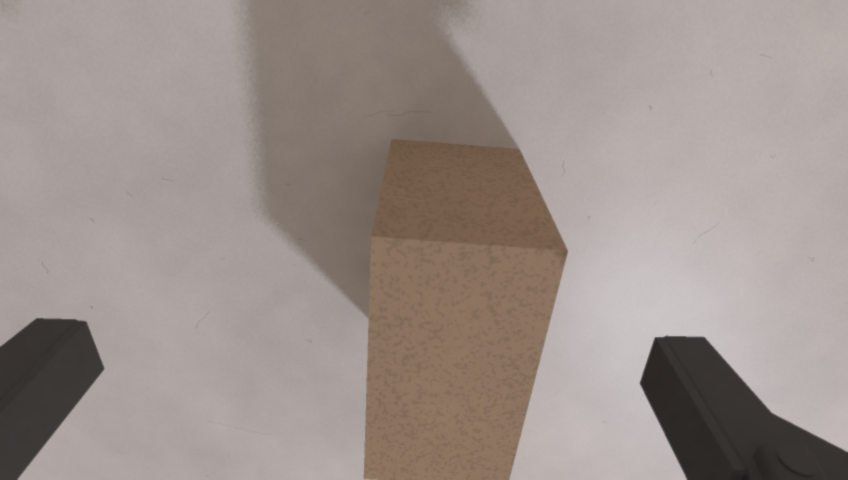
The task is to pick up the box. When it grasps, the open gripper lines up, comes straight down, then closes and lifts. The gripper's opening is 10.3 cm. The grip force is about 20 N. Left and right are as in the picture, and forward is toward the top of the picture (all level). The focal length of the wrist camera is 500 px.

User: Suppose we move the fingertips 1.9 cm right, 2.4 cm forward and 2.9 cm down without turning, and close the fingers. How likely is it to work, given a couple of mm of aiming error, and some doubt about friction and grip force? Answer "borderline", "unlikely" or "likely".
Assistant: unlikely

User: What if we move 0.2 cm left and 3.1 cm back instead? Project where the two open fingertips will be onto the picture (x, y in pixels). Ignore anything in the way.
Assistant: [133, 454] and [605, 466]

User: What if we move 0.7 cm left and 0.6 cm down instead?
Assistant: [80, 324] and [601, 339]

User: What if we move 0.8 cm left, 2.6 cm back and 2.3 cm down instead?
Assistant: [149, 362] and [556, 373]

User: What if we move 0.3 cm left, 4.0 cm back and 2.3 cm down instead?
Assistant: [184, 402] and [569, 412]
